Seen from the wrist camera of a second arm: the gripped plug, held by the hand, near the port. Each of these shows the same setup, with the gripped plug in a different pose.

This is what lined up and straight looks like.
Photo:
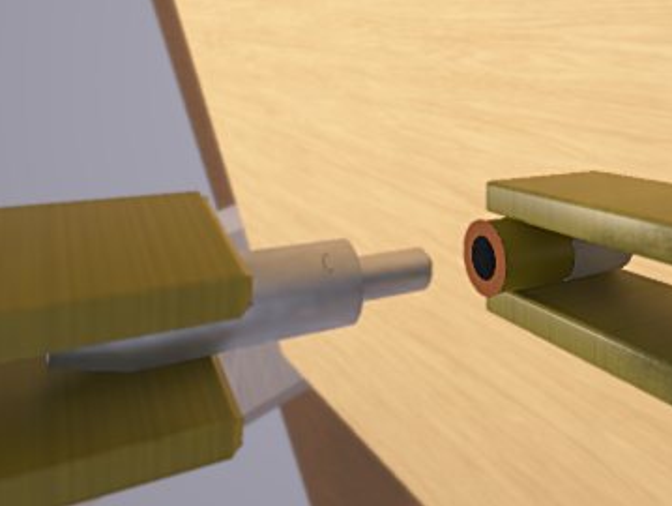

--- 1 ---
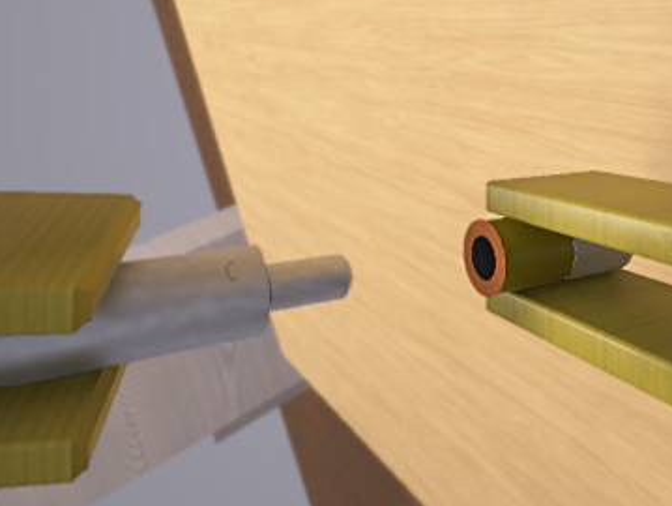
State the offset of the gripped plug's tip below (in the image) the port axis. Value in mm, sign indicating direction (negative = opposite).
-0.7
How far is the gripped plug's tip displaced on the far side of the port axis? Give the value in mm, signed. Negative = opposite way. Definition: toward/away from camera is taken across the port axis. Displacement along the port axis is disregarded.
2.4
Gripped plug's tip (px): (346, 275)
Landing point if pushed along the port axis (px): (473, 254)
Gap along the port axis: 18.8 mm

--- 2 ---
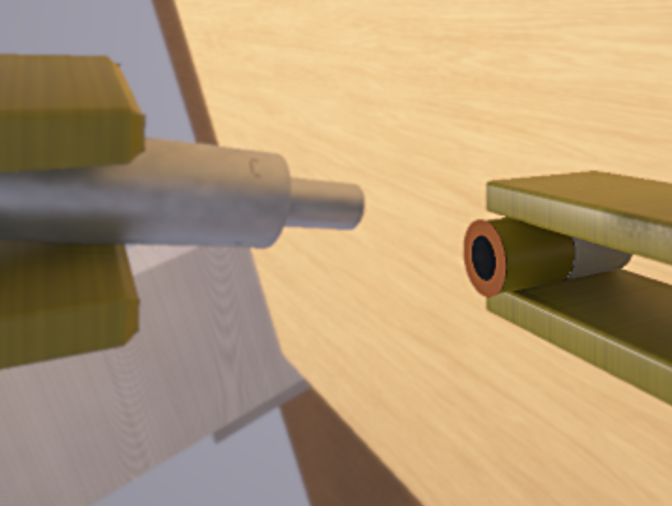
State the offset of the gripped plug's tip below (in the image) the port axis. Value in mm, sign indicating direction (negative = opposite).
-8.4
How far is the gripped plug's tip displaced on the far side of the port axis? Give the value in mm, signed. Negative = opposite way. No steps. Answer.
-4.2
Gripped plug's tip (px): (357, 207)
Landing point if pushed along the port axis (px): (491, 192)
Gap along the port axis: 19.3 mm

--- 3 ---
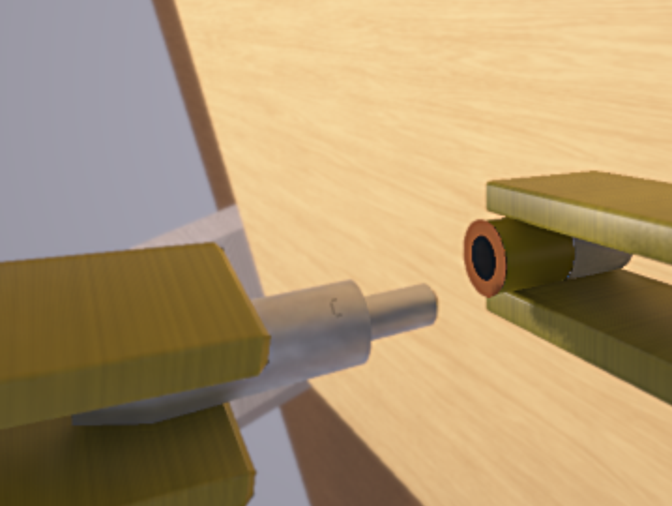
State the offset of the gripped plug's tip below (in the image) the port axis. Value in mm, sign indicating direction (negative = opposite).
4.5
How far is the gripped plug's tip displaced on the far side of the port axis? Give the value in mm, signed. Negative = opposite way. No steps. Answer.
3.6
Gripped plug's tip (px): (432, 302)
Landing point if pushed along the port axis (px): (475, 294)
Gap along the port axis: 7.0 mm

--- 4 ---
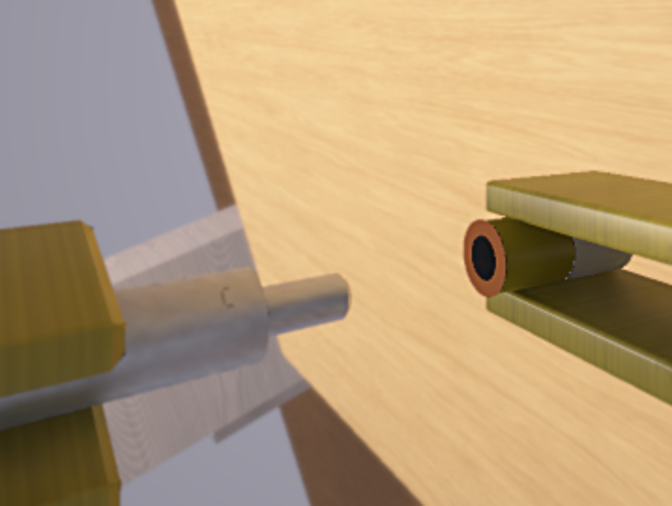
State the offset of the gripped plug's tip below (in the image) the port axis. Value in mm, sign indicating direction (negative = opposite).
1.5
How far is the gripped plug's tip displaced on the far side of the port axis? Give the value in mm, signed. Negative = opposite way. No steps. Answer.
-0.2
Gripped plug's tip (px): (344, 294)
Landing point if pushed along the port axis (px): (486, 269)
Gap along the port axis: 20.4 mm

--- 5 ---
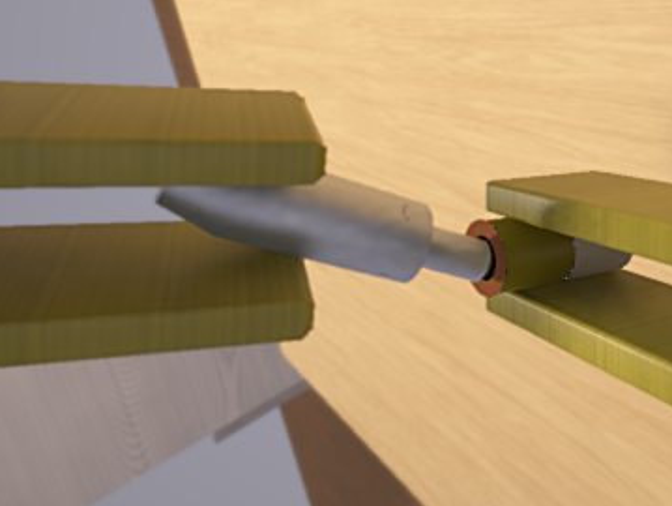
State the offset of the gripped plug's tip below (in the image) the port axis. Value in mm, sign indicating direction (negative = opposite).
0.6
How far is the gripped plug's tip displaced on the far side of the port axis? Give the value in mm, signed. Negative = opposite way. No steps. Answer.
-1.1
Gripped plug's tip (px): (483, 262)
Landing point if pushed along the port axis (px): (488, 261)
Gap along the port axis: 0.8 mm
